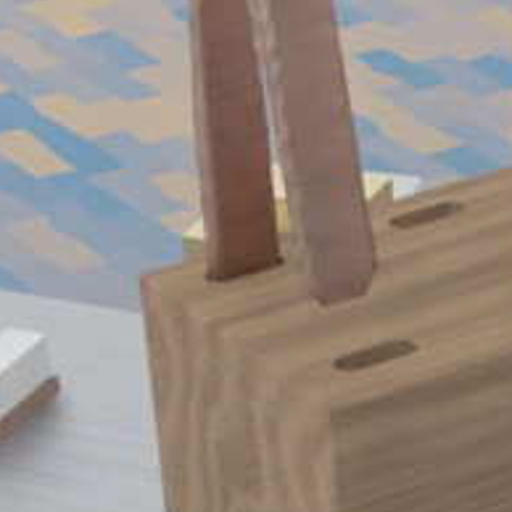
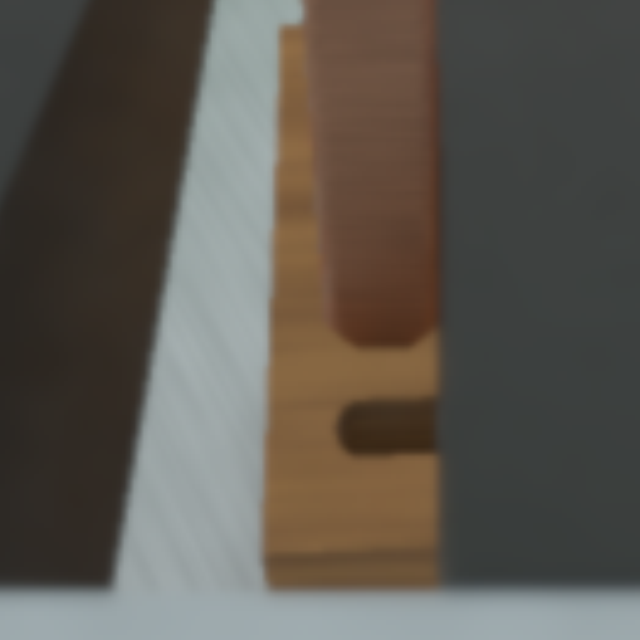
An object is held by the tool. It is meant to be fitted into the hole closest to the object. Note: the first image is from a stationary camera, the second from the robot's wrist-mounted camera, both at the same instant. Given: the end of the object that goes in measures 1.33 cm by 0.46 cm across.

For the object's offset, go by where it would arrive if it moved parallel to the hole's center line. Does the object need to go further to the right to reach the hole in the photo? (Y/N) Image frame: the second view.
Y
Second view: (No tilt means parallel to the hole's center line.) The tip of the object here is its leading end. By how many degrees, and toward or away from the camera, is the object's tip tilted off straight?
10 degrees, toward the camera.
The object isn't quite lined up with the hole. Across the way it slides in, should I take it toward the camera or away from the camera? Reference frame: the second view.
toward
